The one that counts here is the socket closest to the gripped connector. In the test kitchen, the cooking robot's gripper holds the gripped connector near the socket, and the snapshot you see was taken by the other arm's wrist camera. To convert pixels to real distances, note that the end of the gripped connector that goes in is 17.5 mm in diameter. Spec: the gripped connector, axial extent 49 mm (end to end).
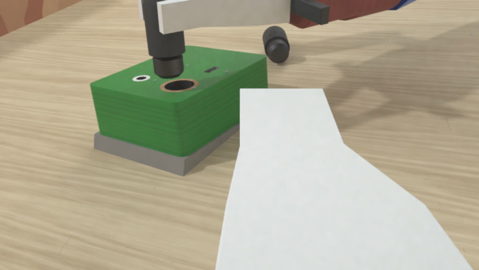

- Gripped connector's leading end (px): [169, 75]
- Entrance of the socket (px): [179, 85]
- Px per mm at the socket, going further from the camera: 0.5
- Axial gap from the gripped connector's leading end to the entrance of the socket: 0.0081 m
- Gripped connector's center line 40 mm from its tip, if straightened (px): [160, 6]
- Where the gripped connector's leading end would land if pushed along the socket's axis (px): [171, 88]

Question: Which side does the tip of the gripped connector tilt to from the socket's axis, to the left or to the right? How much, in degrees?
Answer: Left, 1 degree

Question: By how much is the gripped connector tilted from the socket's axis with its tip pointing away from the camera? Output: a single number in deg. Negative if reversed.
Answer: 0

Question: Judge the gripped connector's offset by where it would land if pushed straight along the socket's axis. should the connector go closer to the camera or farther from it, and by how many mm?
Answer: farther from the camera, 4.2 mm

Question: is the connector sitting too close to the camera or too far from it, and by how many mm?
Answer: too close to the camera, 4.2 mm

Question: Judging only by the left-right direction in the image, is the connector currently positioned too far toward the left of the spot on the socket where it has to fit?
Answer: Yes
